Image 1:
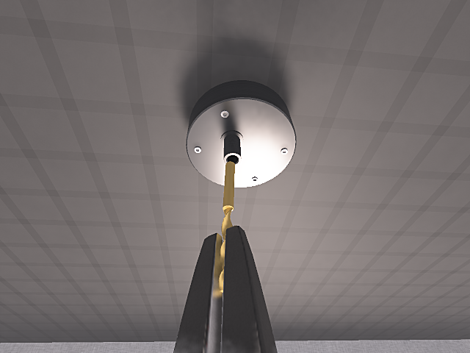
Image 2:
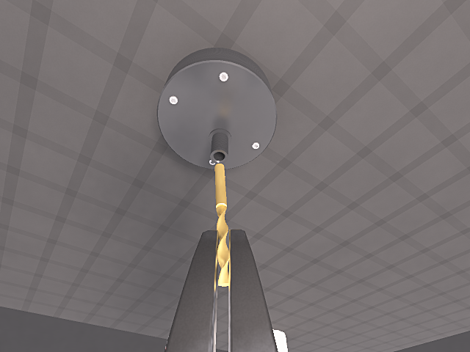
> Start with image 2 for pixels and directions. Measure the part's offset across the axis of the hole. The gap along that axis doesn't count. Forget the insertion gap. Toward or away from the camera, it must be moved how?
Toward the camera
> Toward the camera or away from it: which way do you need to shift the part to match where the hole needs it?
Toward
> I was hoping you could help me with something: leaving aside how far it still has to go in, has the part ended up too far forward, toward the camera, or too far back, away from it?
back
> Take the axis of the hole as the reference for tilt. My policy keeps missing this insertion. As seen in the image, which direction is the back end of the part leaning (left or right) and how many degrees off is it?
Right, 3.4 degrees
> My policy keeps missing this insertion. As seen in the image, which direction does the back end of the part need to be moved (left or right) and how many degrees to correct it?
Left, 3.4 degrees
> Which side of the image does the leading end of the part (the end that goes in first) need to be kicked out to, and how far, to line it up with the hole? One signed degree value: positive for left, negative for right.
-3.4°
